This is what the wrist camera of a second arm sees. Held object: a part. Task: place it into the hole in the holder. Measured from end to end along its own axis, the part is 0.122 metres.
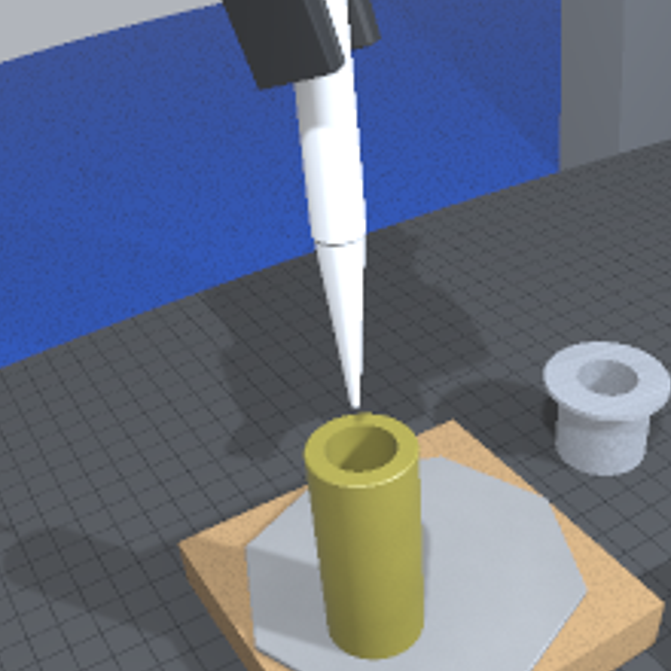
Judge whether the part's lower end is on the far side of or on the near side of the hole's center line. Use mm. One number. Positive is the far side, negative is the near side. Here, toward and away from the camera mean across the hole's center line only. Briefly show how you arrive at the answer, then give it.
Tip at [355, 404], hole at [361, 447]
Gap along the axis ≈ 7.9 mm
Pushed straight in, it lands at [357, 431]
Its miss has a component of 17.0 px to the far side
Scale that way ≈ 2.71 px/mm
Offset = 17.0 / 2.71 = 6.3 mm
So: 6.3
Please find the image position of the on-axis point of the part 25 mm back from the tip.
[346, 310]
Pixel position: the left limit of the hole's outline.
[324, 451]
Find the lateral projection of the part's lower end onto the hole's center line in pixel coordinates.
[358, 420]
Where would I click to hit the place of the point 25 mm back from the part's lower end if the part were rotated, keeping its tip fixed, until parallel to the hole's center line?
[346, 310]
